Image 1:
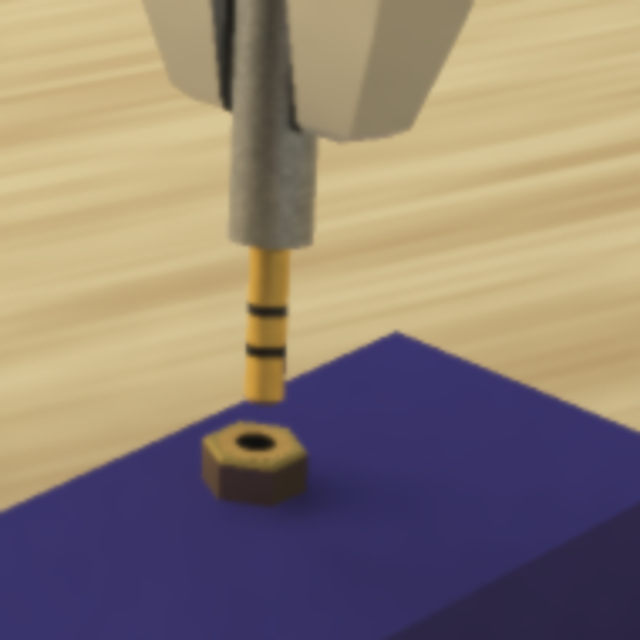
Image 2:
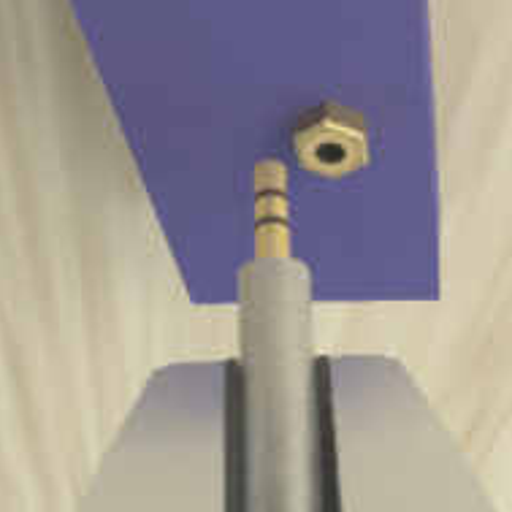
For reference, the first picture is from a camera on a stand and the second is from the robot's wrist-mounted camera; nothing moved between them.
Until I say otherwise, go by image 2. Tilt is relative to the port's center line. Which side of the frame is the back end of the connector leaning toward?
Right
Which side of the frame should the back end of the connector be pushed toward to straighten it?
Left
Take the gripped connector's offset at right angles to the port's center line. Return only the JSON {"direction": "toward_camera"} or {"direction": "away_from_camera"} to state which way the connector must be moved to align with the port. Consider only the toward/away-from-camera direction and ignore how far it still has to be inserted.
{"direction": "away_from_camera"}
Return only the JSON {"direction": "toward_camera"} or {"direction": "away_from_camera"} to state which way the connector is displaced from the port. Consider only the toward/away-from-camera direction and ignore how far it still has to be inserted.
{"direction": "toward_camera"}
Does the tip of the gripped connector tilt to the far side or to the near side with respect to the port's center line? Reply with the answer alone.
near side
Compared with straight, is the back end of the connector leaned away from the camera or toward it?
Away from the camera
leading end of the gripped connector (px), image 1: [264, 402]
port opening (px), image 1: [255, 442]
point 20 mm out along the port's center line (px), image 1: [264, 230]
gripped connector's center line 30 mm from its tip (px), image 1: [278, 45]
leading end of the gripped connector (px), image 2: [269, 167]
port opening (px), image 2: [330, 153]
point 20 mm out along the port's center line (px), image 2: [316, 285]
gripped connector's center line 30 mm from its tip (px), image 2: [279, 422]
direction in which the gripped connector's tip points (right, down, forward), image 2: [-0.05, -0.84, 0.54]
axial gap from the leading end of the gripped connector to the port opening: 7.8 mm
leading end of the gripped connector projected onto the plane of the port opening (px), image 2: [277, 119]
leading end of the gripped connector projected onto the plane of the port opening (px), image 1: [260, 483]
